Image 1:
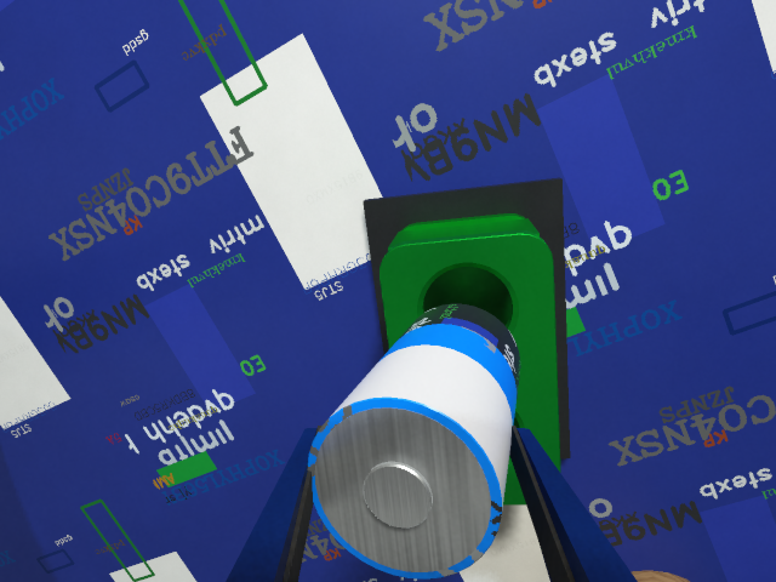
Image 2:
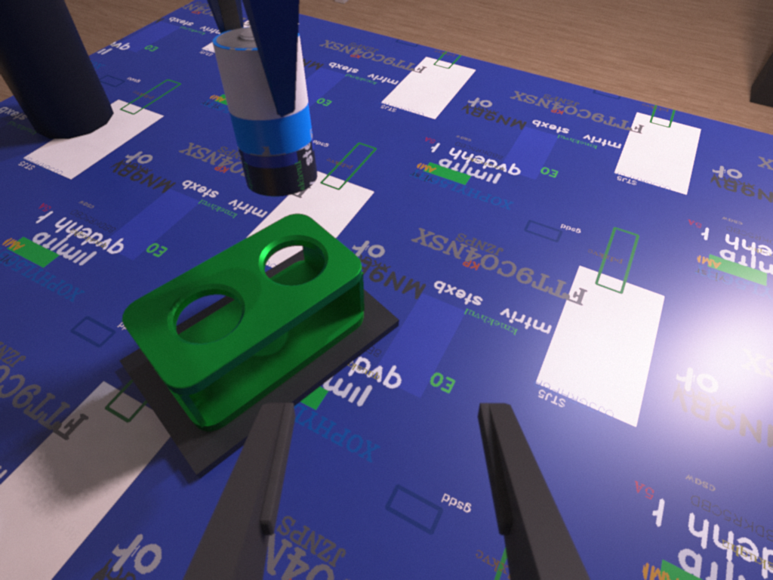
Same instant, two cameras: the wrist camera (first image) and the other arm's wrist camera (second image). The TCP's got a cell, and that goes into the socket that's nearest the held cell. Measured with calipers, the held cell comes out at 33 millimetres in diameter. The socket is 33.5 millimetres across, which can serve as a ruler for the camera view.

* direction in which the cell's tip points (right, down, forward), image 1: [0.29, -0.22, 0.93]
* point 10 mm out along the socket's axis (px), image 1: (467, 320)
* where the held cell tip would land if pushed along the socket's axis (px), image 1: (459, 302)

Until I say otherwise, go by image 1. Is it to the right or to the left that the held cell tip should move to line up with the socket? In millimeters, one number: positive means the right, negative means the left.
2.7

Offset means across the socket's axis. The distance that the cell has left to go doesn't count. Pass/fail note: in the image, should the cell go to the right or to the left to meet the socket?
To the right
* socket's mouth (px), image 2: (293, 259)
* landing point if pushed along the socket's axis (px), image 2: (296, 253)
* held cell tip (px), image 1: (458, 361)

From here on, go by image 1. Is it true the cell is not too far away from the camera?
Yes

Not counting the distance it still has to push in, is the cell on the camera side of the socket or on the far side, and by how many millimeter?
On the camera side, 3.5 mm.
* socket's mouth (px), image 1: (467, 311)

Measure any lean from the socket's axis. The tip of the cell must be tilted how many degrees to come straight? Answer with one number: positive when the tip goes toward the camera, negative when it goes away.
+4°

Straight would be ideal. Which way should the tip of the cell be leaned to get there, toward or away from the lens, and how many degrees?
Toward the lens, 4°
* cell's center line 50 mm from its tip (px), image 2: (261, 66)
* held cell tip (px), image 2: (282, 178)
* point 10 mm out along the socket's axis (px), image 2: (291, 246)
